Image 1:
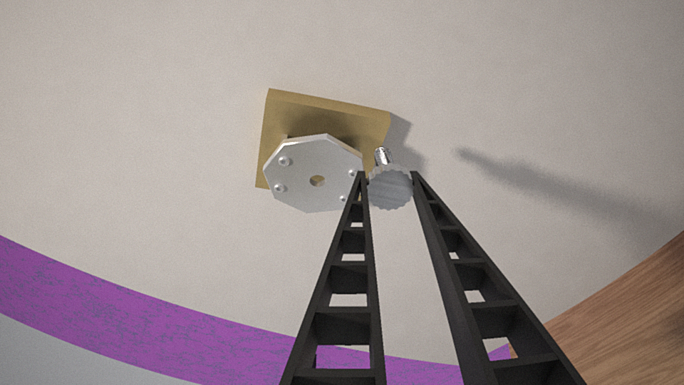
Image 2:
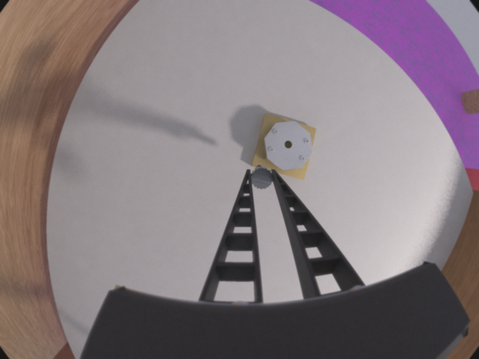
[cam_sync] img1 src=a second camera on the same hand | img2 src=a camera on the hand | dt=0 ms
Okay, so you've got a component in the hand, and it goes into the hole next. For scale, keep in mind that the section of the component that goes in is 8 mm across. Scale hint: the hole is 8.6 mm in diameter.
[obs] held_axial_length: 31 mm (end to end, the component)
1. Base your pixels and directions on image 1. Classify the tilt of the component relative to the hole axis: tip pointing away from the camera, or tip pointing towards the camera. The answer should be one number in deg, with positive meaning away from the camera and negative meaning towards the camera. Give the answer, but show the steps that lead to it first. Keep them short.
If it were straight, the component would be seen about 41° from end-on
It's seen about 28° from end-on
Its rear end leans 41 - 28 = 13° towards the camera, so its tip points away from the camera
So: +13

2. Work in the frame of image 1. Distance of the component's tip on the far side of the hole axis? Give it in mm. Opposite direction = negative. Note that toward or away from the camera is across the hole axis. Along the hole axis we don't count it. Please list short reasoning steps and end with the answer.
Image 1: tip at (382, 153), hole at (317, 181)
Image 2: tip at (259, 168), hole at (288, 144)
Let g be the gap along the axis, d the offset away from image 1's camera, and s the offset to the right in image 1
s ≈ 31.9 mm
In image 1 it looks -14.5 mm out along the axis: 0.7 g + 0.71 d - 0.08 s = -14.5
In image 2 it looks 13.5 mm across the axis (down is positive): -0.95 d - 0.31 s = 13.5
Solving: g = 7.9 mm, d = -24.6 mm
So: -24.6

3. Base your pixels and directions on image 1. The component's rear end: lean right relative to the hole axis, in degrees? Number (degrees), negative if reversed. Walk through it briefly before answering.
Tip at (382, 153)
30 mm back along its center line: (390, 188)
If it were straight, that would be at (387, 201)
The difference has a component of 1.3 px right
At about 2.48 px/mm, that's 1.3 / 2.48 = 0.5 mm
Its rear end leans asin(0.5 / 30) = 1° that way, so its tip points left
So: +1

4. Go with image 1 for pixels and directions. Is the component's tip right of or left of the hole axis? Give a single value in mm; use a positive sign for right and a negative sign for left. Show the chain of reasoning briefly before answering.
Tip at (382, 153), hole at (317, 181)
Gap along the axis ≈ 8.0 mm
Pushed straight in, it lands at (381, 142)
Its miss has a component of 64.1 px right
Scale that way ≈ 2.01 px/mm
Offset = 64.1 / 2.01 = 31.9 mm
So: +31.9
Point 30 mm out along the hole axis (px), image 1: (314, 225)
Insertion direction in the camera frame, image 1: [0.00, -0.72, 0.69]
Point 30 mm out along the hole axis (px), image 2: (296, 141)
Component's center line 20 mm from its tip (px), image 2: (261, 174)
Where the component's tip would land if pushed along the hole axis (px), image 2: (258, 167)

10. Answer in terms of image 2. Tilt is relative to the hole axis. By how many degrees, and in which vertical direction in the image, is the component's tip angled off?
13° up
